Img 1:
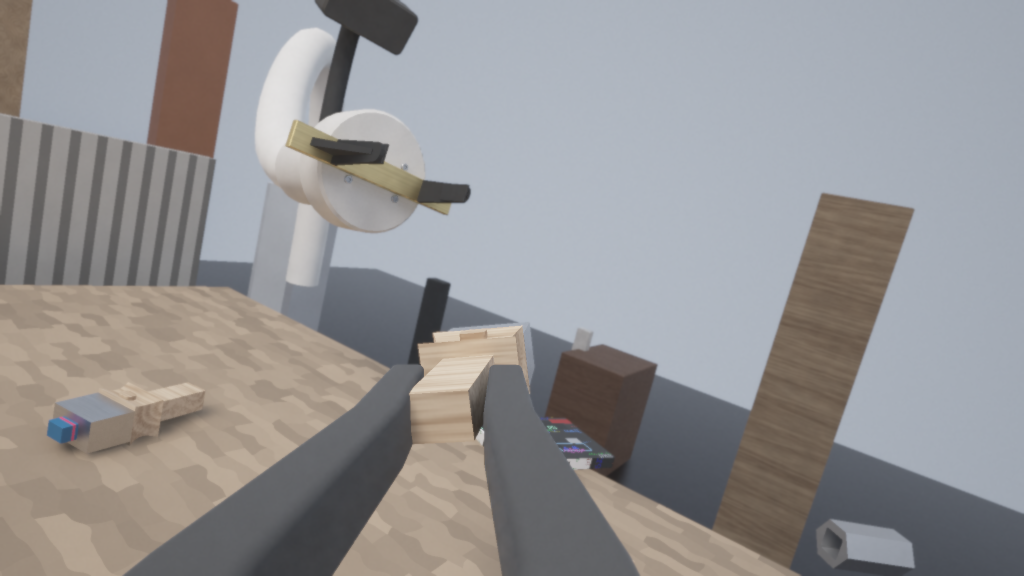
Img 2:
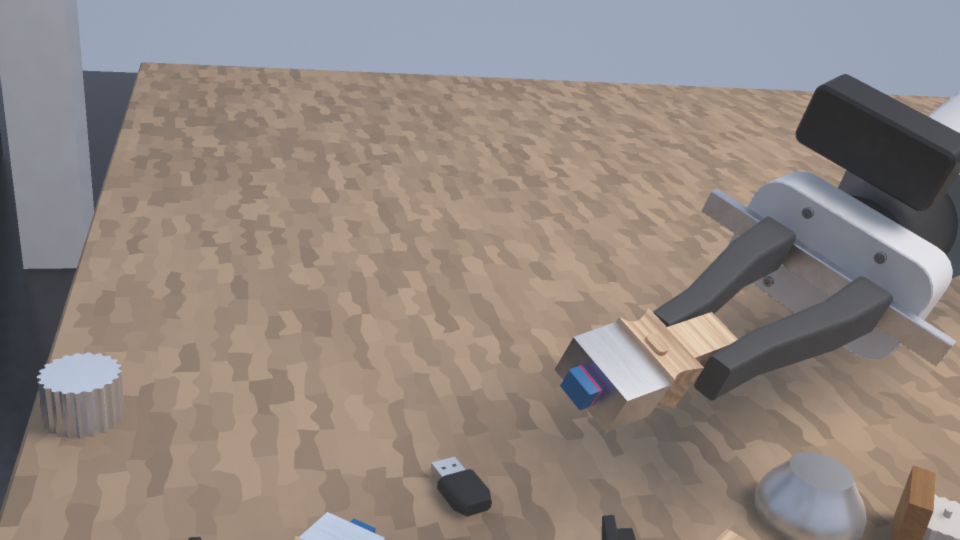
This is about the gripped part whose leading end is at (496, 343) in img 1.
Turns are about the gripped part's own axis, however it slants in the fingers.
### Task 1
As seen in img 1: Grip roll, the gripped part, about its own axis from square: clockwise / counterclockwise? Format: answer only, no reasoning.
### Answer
counterclockwise

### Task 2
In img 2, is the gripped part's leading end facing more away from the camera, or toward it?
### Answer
toward

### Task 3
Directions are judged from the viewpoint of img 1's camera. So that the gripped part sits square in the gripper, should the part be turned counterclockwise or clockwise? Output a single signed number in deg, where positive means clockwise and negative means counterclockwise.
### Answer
+6

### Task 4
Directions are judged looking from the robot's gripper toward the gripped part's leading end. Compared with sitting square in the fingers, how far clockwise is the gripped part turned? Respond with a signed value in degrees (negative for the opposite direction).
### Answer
-6
